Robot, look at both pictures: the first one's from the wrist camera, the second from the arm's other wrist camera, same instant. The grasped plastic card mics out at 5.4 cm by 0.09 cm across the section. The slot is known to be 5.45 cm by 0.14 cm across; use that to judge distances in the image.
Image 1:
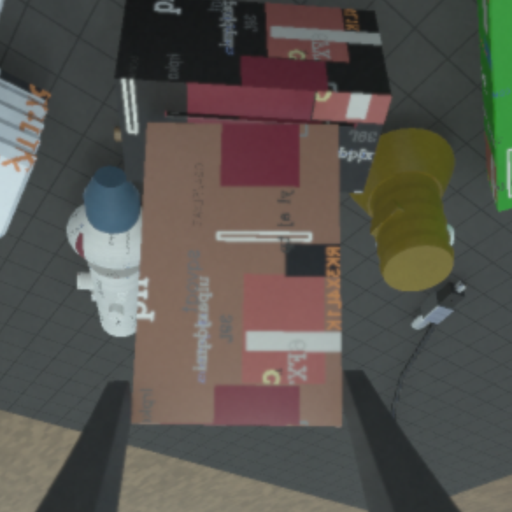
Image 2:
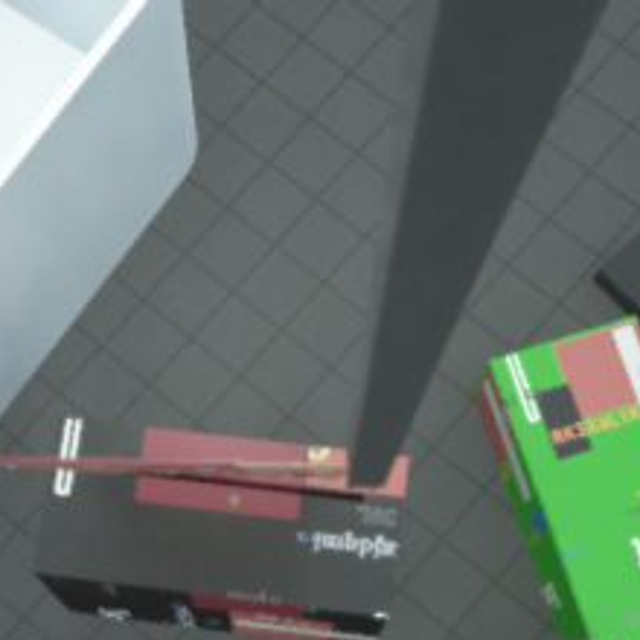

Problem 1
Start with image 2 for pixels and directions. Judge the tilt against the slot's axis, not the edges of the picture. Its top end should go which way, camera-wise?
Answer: Away from the camera.
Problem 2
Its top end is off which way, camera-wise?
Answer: Toward the camera.
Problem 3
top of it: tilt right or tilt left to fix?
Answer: right
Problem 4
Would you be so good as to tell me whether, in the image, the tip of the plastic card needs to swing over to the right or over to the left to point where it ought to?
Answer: It needs to swing 5.3° over to the left.
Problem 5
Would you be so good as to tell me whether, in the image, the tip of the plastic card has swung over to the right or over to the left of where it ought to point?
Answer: It has swung 5.3° over to the right.
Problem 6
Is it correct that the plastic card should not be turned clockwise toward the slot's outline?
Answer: No
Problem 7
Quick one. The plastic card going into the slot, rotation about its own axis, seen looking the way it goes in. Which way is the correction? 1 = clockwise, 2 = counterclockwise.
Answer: 1
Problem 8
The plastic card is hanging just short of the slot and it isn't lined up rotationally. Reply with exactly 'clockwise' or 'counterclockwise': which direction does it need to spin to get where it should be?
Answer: clockwise
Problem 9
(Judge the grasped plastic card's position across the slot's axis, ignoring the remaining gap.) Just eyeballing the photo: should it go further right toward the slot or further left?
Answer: It should go further right.
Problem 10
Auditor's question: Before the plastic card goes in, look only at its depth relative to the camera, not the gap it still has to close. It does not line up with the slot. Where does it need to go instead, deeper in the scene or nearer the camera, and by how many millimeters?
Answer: Nearer the camera, 2.1 mm
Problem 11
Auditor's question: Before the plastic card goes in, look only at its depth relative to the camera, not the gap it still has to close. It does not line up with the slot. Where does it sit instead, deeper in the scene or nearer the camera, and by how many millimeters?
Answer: Deeper in the scene, 2.1 mm
